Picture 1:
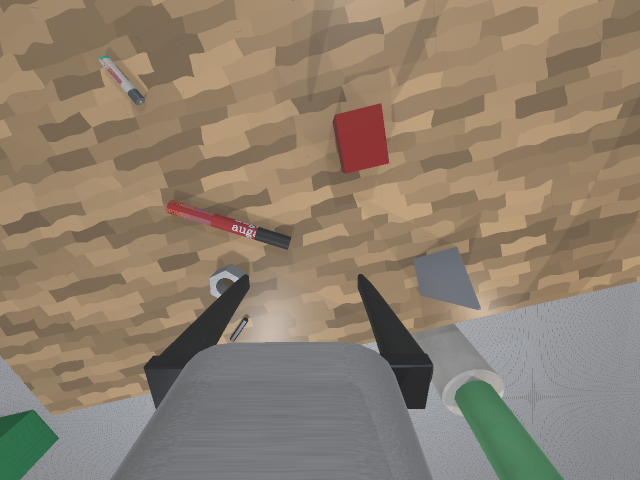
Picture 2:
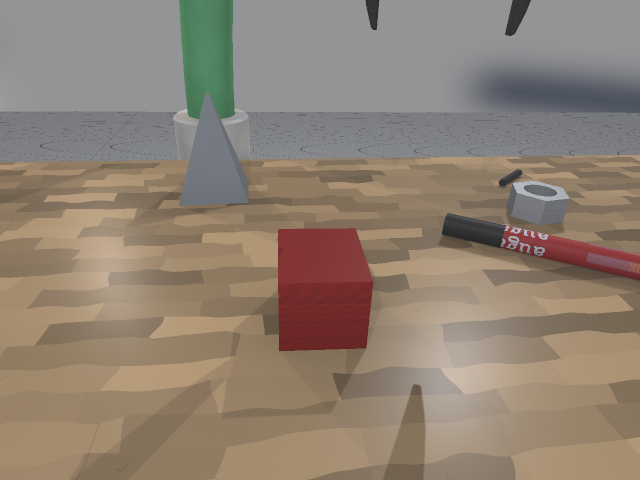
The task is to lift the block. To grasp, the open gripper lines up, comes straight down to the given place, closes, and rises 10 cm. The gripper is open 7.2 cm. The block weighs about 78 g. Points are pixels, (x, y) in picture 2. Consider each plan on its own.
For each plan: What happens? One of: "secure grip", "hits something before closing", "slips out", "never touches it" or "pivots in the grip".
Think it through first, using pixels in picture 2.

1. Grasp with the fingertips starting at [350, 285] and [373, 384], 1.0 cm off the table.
Way in: a finger hits the block at [346, 239].
Answer: hits something before closing

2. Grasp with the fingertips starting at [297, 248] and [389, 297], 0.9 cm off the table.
Way in: clear.
The fingers overlap it by 3.0 cm from their tips.
They meet a corner or a slope.
That's too steep for friction to hold.
Answer: slips out

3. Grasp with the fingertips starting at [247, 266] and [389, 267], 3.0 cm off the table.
Way in: clear.
The fingers overlap it by 0.9 cm from their tips.
Width at the pads: 4.2 cm
Once gripped, the pads press on it head-on.
Weight: about 78 g
Center of mass: [320, 285], 0.2 cm horizontally from the middle of where it's gripped
The pads can hold that.
Answer: secure grip

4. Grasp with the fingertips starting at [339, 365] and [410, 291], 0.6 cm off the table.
Way in: clear.
The fingers overlap it by 3.3 cm from their tips.
They meet a corner or a slope.
That's too steep for friction to hold.
Answer: slips out

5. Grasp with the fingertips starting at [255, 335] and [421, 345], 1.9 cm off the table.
Way in: clear.
Between the pads: nothing. They close 0.6 cm to the side of it.
Answer: never touches it

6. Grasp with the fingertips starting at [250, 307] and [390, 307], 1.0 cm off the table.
Way in: clear.
The fingers overlap it by 2.9 cm from their tips.
Width at the pads: 4.2 cm
Once gripped, the pads press on it head-on.
Weight: about 78 g
Center of mass: [320, 285], 0.6 cm horizontally from the middle of where it's gripped
The pads can hold that.
Answer: secure grip
